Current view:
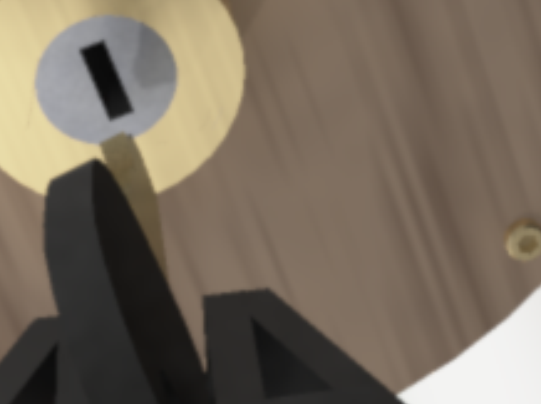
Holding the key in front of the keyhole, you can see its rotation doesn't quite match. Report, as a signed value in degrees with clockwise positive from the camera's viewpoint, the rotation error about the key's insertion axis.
-4 degrees
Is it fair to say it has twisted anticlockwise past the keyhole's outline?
Yes
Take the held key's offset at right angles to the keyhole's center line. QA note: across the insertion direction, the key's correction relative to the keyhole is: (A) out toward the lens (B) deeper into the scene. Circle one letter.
A
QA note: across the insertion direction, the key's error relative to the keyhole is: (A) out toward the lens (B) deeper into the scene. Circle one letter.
B
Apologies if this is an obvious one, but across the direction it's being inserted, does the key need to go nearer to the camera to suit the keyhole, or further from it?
nearer
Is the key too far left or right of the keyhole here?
right
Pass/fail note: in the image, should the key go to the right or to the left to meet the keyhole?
To the left
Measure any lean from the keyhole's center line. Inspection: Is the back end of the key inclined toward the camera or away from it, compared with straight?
The back end is inclined 12° toward the camera.
